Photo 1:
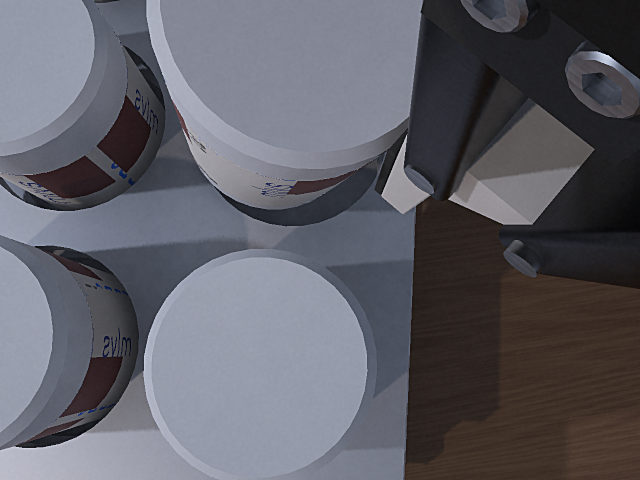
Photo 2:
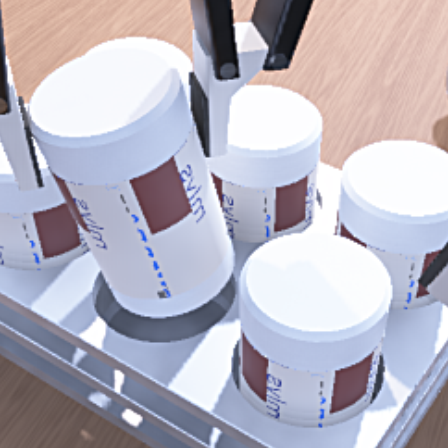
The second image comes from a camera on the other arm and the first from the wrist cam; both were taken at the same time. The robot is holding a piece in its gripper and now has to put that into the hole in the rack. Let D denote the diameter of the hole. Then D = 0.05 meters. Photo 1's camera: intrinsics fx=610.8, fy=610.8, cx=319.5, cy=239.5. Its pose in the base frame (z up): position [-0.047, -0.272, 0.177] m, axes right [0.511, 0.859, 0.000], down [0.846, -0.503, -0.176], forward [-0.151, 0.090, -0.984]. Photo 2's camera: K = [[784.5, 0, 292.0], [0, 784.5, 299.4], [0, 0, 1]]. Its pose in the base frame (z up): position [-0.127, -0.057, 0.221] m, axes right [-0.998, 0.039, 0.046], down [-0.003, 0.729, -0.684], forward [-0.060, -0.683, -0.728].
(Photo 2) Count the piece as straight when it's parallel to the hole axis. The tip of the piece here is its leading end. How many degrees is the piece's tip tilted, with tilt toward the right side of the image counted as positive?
12°
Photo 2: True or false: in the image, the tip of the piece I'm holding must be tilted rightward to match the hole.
False
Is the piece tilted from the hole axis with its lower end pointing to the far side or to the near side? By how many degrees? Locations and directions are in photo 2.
1° to the far side
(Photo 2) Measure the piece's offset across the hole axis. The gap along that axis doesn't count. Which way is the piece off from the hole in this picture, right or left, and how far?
Right, 3.7 mm
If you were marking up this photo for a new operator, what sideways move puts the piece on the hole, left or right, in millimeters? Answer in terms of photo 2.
Left, 3.7 mm
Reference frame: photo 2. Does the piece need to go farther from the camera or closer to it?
Closer to the camera, by 3.2 mm.
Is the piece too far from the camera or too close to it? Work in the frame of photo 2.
Too far from the camera, by 3.2 mm.
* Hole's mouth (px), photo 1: [292, 134]
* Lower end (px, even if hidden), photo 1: [273, 124]
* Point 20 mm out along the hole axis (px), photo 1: [288, 104]
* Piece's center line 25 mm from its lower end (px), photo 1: [281, 100]
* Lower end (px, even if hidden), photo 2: [173, 271]
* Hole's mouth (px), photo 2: [164, 288]
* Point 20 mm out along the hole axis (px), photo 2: [160, 246]
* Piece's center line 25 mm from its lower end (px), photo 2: [153, 220]
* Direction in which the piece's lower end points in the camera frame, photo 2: [0.15, 0.63, 0.76]
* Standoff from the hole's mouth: 4.7 mm
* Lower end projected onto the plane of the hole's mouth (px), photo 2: [174, 280]
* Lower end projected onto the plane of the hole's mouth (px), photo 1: [274, 131]
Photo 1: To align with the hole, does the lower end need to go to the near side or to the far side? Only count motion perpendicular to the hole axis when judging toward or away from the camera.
Near side
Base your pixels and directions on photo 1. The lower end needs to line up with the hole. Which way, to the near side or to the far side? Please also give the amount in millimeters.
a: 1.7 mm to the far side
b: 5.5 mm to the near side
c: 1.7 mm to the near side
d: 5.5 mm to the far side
c
